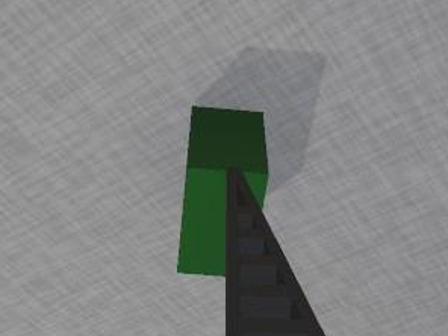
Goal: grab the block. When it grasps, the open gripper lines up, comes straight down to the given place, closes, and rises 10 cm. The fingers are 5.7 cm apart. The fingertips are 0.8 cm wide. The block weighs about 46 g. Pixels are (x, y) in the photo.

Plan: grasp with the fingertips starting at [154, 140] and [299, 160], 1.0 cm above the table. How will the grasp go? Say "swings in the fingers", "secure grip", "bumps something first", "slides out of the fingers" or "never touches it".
secure grip
